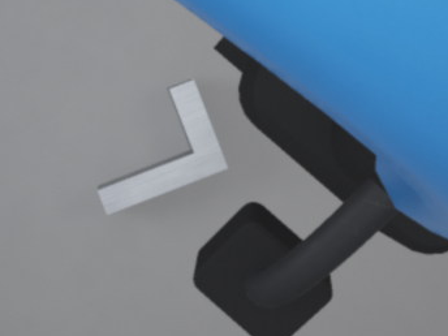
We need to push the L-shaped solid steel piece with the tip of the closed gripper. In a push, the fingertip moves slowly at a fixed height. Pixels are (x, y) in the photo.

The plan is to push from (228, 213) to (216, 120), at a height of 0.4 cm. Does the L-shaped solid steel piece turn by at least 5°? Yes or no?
Yes

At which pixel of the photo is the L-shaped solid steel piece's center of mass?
(172, 155)

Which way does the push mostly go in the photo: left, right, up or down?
up
